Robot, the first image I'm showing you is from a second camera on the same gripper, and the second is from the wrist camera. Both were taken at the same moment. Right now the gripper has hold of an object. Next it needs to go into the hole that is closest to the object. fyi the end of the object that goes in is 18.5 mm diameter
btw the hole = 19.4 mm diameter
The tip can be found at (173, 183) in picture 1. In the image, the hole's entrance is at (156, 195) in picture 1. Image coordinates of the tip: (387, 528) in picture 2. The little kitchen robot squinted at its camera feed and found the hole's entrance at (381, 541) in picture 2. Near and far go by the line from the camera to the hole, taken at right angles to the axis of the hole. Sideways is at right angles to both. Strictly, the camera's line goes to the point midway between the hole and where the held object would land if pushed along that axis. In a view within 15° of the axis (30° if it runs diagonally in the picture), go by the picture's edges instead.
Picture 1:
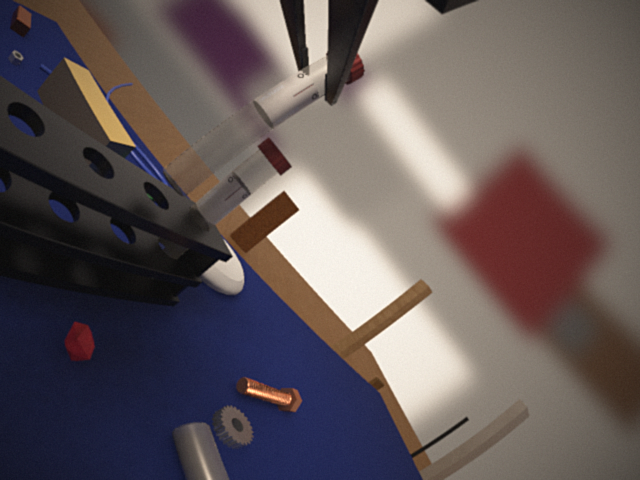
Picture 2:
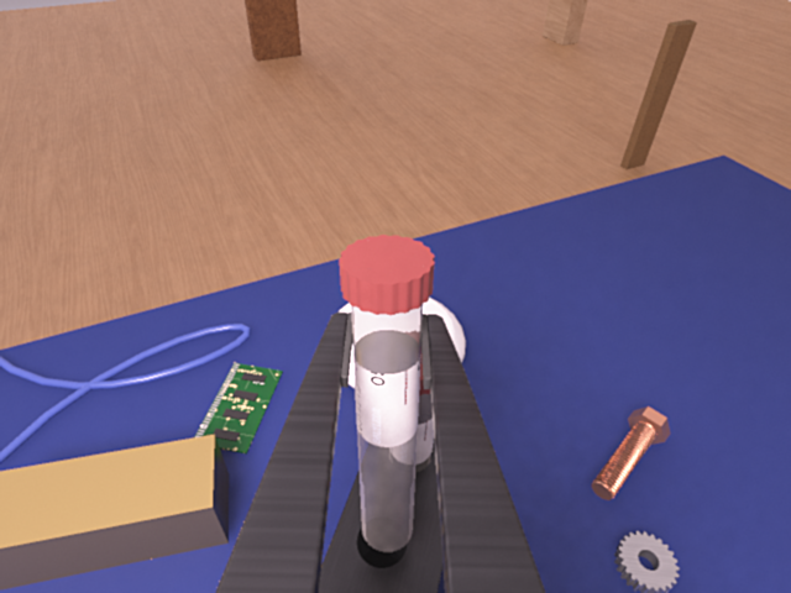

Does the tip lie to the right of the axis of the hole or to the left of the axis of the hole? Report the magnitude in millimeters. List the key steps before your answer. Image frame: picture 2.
Tip at (387, 528), hole at (381, 541)
Gap along the axis ≈ 11.5 mm
Pushed straight in, it lands at (387, 542)
Its miss has a component of 5.2 px to the right
Scale that way ≈ 2.61 px/mm
Offset = 5.2 / 2.61 = 2.0 mm
So: Right, 2.0 mm

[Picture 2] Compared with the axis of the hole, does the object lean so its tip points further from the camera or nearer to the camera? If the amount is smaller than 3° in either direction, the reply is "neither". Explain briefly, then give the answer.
Tip at (387, 528)
50 mm back along its center line: (387, 439)
If it were straight, that would be at (389, 456)
The difference has a component of 17.9 px further from the camera
At about 2.86 px/mm, that's 17.9 / 2.86 = 6.3 mm
Its back end leans asin(6.3 / 50) = 7° that way, so its tip points nearer to the camera
So: Nearer

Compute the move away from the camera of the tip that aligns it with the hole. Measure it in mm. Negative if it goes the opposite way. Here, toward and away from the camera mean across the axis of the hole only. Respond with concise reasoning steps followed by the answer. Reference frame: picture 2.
Picture 2: tip at (387, 528), hole at (381, 541)
Picture 1: tip at (173, 183), hole at (156, 195)
Let g be the gap along the axis, d the offset away from picture 2's camera, and s the offset to the right in picture 2
s ≈ 2.0 mm
In picture 2 it looks 4.3 mm out along the axis: 0.39 g + 0.92 d - 0.01 s = 4.3
In picture 1 it looks 10.4 mm out along the axis: 0.94 g + 0.31 d - 0.18 s = 10.4
Solving: g = 11.5 mm, d = -0.2 mm
So: 0.2
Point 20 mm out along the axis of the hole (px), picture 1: (183, 170)
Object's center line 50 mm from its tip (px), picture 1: (250, 123)
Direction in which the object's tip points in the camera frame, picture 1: [-0.79, 0.61, -0.08]
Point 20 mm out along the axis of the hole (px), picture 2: (382, 517)
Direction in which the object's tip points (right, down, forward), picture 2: [0.00, 0.82, 0.57]
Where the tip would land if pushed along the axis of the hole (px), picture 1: (158, 198)

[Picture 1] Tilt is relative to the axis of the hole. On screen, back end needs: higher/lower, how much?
Higher, 3°
